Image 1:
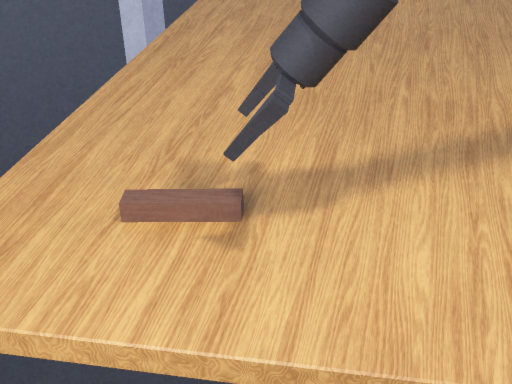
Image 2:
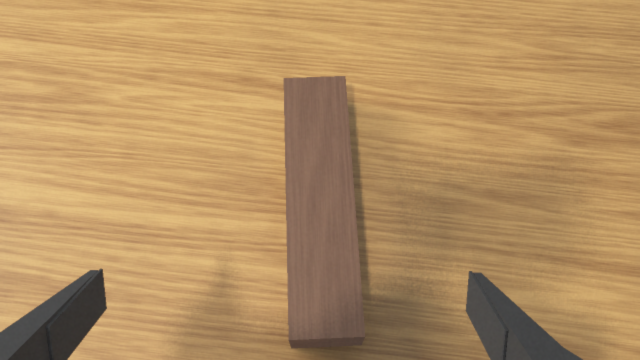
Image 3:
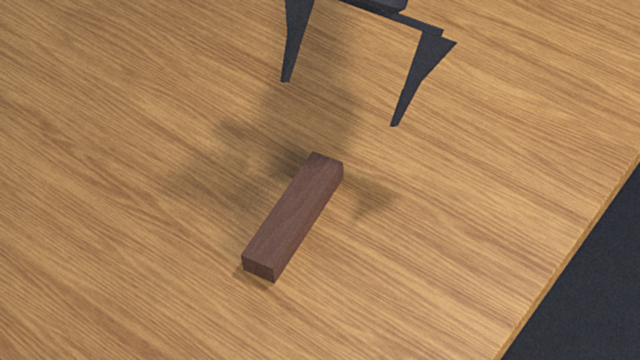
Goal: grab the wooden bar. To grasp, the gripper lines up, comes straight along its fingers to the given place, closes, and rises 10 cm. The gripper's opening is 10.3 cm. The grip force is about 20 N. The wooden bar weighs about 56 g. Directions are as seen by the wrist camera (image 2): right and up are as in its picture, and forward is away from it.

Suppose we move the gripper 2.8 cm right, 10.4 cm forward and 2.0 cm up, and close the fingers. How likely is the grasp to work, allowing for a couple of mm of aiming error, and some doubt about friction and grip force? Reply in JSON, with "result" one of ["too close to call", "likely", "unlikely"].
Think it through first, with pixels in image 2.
Open fingertips: (248, 203) and (467, 204)
Their height above the table: 1.4 cm
Way in: clear.
The fingers overlap it by 1.6 cm from their tips.
Width at the pads: 3.0 cm
Once gripped, the pads press on it head-on.
Weight: about 56 g
Center of mass: (320, 203)
The pads can hold that.
Answer: {"result": "likely"}

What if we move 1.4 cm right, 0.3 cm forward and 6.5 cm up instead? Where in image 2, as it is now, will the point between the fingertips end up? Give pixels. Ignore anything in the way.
(334, 63)

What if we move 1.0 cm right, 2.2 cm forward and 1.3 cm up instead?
(321, 235)

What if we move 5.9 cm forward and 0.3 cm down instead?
(295, 267)

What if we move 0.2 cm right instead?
(292, 290)

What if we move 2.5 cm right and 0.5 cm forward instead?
(373, 286)

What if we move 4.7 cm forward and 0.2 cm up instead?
(293, 258)
